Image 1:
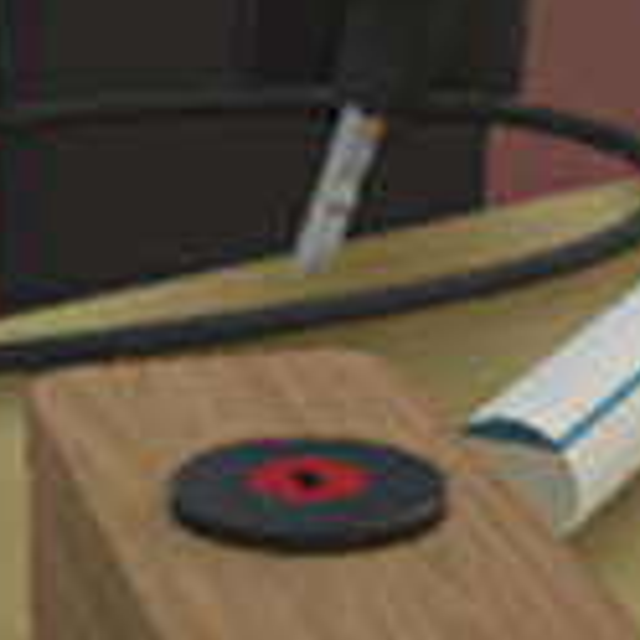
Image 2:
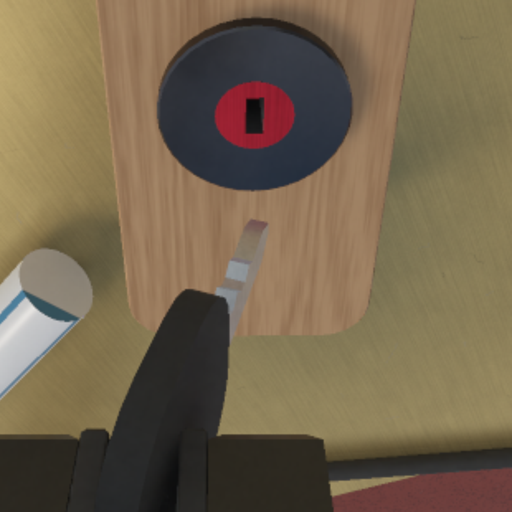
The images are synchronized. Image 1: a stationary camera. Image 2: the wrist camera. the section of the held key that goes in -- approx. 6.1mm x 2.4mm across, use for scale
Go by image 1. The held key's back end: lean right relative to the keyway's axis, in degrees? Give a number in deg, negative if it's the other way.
18

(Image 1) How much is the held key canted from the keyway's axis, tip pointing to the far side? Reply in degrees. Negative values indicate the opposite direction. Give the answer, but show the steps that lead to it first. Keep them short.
If it were straight, the held key would be seen about 74° from end-on
It's seen about 78° from end-on
Its back end leans 78 - 74 = 4° to the far side, so its tip points to the near side
Final answer: -4

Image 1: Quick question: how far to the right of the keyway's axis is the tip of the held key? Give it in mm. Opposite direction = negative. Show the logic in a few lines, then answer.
Tip at (307,280), keyway at (307,479)
Gap along the axis ≈ 21.3 mm
Pushed straight in, it lands at (303,469)
Its miss has a component of 4.1 px left
Scale that way ≈ 9.39 px/mm
Offset = 4.1 / 9.39 = 0.4 mm
Final answer: -0.4

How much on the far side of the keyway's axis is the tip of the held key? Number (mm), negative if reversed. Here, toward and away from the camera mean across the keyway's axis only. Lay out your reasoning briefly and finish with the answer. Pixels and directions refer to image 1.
Image 1: tip at (307,280), keyway at (307,479)
Image 2: tip at (259,226), keyway at (254,116)
Let g be the gap along the axis, d the offset away from image 1's camera, and s the offset to the right in image 1
s ≈ -0.4 mm
In image 1 it looks 21.1 mm out along the axis: 0.94 g + 0.35 d = 21.1
In image 2 it looks 14.2 mm out along the axis: 0.54 g + 0.79 d - 0.29 s = 14.2
Solving: g = 21.2 mm, d = 3.3 mm
Final answer: 3.3
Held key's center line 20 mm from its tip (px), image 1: (372,99)
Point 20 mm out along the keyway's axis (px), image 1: (311,301)
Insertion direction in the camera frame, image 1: [0.06, 0.92, 0.39]
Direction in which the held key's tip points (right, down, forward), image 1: [-0.26, 0.89, 0.37]
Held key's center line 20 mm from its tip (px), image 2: (209,348)
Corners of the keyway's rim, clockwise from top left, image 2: (245,97), (264,97), (263,133), (245,133)
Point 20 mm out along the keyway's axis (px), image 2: (262,200)
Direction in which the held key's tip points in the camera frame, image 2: [0.31, -0.49, 0.82]
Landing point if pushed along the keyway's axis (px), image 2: (251,132)
